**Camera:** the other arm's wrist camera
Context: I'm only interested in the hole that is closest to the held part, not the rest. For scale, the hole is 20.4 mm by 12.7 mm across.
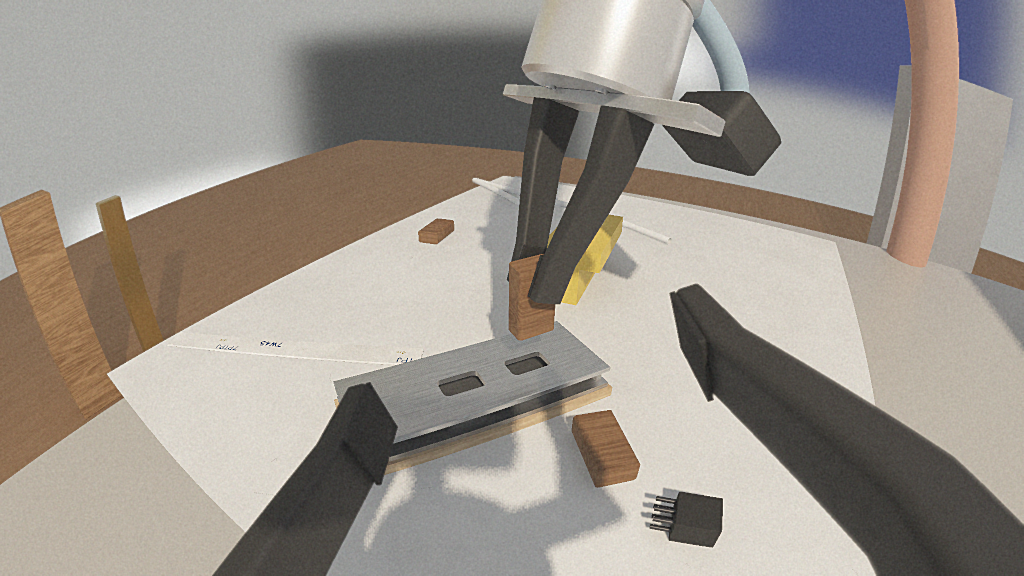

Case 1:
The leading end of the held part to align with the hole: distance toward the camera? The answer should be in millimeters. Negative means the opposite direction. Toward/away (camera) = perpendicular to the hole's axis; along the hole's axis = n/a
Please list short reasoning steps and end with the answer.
Tip at (531, 328), hole at (527, 363)
Gap along the axis ≈ 21.8 mm
Pushed straight in, it lands at (529, 367)
Its miss has a component of 4.4 px toward the camera
Scale that way ≈ 1.24 px/mm
Offset = 4.4 / 1.24 = 3.5 mm
Answer: -3.5
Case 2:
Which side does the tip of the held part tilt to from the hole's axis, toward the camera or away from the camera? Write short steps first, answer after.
If it were straight, the held part would be seen about 58° from end-on
It's seen about 54° from end-on
Its tail end leans 58 - 54 = 4° toward the camera, so its tip points away from the camera
Answer: Away
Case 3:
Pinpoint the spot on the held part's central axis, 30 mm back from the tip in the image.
(533, 270)
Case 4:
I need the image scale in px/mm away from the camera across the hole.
1.2
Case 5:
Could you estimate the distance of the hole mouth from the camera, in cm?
23.4 cm
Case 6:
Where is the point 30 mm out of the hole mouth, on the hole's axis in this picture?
(528, 309)
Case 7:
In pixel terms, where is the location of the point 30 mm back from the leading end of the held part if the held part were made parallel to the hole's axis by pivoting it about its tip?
(533, 268)
